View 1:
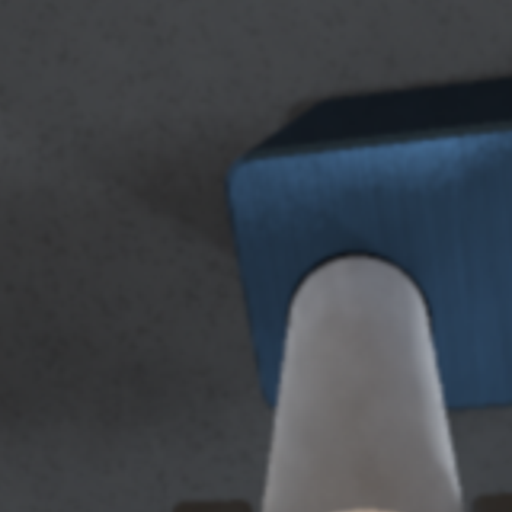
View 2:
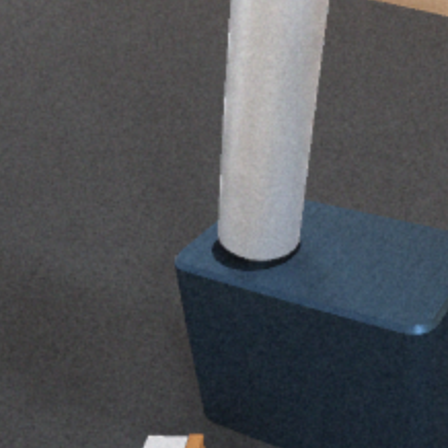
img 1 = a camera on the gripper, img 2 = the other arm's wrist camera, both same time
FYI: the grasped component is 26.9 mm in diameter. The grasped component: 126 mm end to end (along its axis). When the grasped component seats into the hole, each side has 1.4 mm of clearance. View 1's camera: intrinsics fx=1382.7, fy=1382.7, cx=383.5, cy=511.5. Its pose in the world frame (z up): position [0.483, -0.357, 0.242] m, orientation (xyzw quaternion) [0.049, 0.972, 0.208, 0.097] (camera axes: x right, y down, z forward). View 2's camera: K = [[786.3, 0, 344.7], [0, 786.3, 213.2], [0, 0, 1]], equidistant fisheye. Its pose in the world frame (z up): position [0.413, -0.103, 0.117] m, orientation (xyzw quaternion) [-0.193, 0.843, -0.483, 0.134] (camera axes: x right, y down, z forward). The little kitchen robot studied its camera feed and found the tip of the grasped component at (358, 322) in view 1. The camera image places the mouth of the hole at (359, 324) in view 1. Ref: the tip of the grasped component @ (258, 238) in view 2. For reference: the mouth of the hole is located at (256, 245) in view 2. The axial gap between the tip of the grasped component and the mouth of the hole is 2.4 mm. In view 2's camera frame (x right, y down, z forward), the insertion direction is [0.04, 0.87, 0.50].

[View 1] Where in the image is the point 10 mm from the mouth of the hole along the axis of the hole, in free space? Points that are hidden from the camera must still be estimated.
(349, 339)
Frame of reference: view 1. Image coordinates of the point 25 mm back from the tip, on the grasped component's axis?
(359, 360)
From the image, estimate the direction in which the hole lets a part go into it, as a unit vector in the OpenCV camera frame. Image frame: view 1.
[0.17, -0.41, 0.89]
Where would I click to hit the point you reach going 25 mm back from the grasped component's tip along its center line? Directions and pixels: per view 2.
(263, 175)
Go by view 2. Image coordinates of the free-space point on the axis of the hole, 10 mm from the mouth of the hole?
(253, 219)
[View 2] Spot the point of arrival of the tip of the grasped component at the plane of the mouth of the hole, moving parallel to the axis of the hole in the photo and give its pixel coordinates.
(258, 244)
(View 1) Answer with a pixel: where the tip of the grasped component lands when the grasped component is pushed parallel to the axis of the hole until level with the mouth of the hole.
(360, 318)
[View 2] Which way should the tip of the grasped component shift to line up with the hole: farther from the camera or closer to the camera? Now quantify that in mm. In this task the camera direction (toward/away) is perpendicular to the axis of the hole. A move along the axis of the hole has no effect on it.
0.6 mm closer
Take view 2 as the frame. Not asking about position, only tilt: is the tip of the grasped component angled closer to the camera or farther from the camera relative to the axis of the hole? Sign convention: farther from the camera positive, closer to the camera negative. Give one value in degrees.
7
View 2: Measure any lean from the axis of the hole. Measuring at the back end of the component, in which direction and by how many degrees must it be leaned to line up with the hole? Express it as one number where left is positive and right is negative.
+9°
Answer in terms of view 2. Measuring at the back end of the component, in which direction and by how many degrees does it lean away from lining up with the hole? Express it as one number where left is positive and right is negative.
-9°
